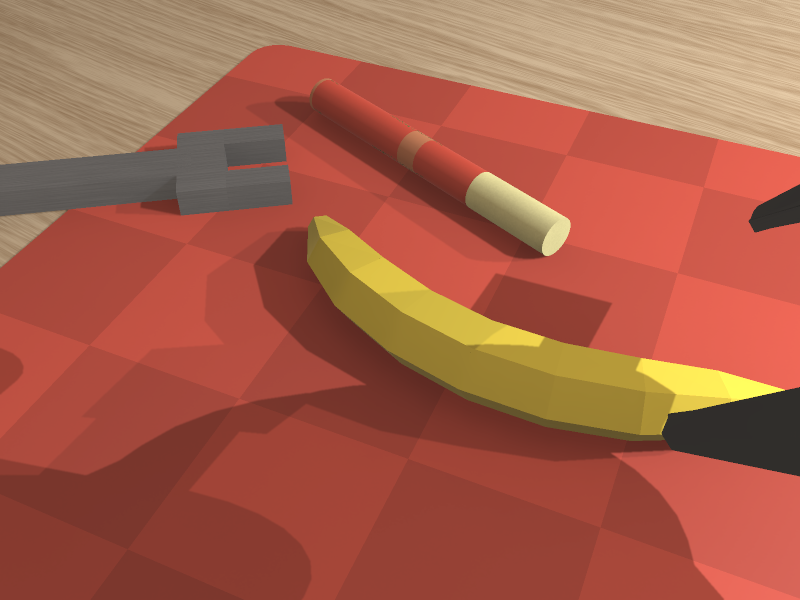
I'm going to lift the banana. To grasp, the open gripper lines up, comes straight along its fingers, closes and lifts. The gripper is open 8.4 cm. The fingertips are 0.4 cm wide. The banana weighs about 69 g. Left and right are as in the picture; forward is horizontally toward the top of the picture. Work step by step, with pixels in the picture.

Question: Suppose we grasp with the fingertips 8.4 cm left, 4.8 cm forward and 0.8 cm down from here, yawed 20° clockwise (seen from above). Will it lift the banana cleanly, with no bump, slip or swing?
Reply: Open fingertips: (295, 282) and (496, 172)
Their height above the table: 4.5 cm
Way in: clear.
Between the pads: nothing. They close 2.5 cm to the side of it.
Answer: No
